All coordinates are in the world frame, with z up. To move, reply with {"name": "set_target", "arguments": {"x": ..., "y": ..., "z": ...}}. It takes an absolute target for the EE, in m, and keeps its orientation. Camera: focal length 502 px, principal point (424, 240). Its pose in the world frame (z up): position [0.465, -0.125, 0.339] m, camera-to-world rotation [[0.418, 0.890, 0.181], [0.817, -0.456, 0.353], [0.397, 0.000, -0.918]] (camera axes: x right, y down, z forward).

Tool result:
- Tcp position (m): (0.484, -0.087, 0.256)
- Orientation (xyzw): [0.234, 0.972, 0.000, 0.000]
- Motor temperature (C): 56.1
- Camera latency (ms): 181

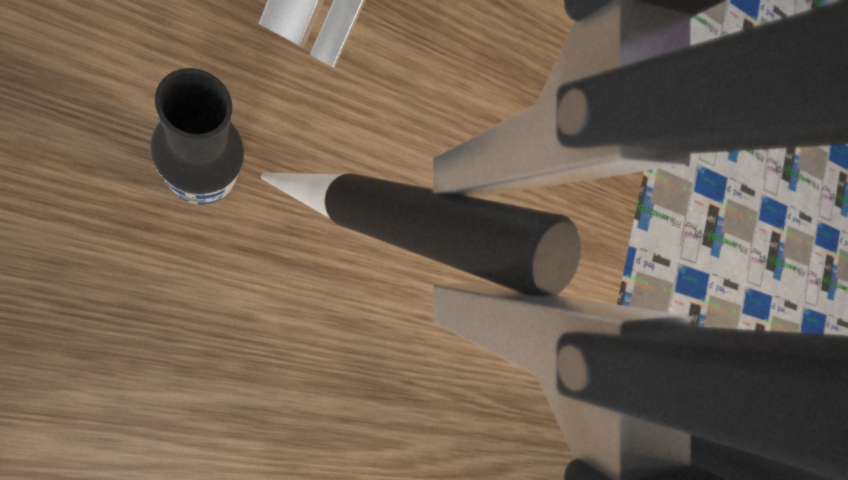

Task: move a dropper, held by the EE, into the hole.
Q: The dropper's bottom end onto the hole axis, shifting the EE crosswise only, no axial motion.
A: {"name": "set_target", "arguments": {"x": 0.456, "y": -0.096, "z": 0.256}}

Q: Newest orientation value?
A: [0.234, 0.972, 0.000, 0.000]
